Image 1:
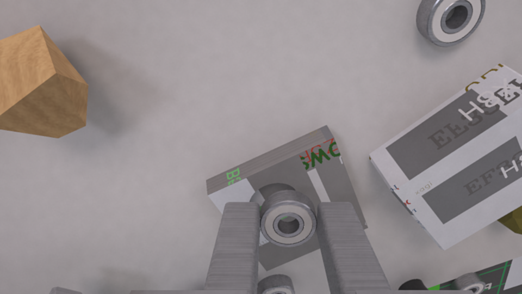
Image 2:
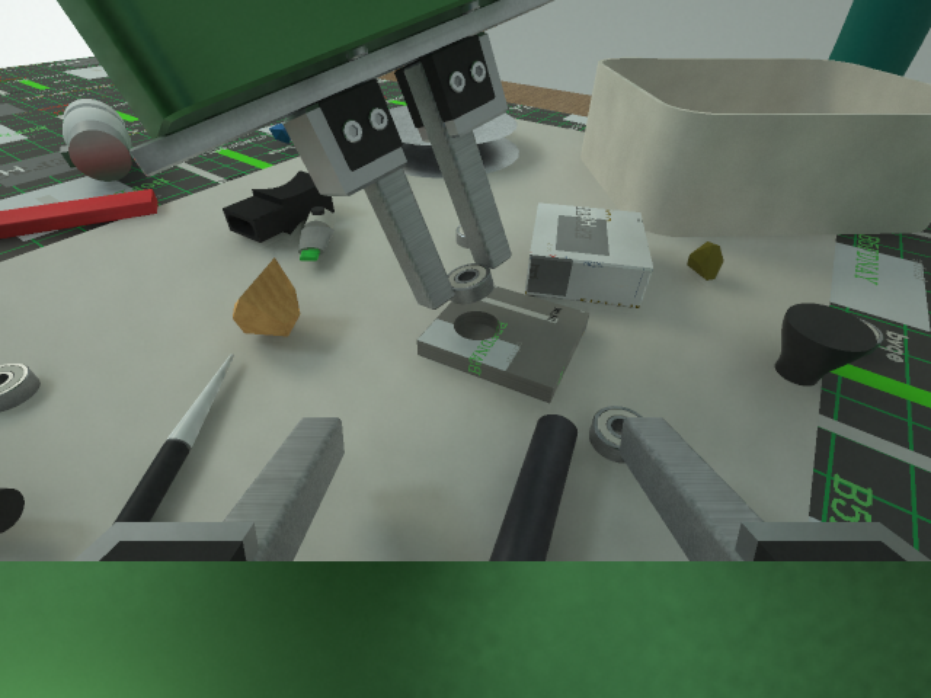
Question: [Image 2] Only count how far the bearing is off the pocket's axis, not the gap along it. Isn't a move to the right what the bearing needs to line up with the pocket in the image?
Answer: Yes

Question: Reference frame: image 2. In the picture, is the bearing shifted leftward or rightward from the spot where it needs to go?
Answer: It's shifted leftward.

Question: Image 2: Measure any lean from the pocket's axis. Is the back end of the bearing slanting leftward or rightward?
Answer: It slants leftward.

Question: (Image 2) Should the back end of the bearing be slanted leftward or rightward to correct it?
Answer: It should be slanted rightward.

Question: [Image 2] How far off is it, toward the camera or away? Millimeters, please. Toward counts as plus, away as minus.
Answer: -6 mm
